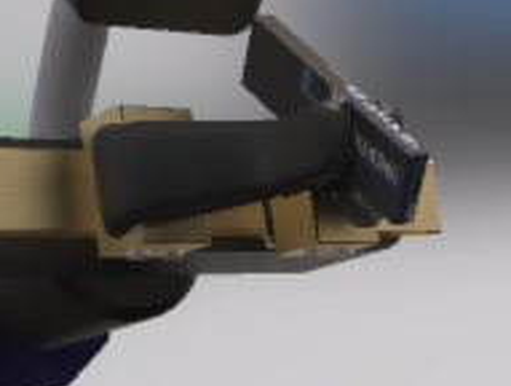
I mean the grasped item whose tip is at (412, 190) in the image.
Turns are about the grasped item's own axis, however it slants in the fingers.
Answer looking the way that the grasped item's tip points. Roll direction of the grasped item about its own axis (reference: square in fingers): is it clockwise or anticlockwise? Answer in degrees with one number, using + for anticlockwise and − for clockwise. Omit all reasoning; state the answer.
-6

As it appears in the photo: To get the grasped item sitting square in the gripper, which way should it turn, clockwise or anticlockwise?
Clockwise

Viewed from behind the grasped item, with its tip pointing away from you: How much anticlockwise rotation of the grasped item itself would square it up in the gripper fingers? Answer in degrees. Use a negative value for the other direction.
6
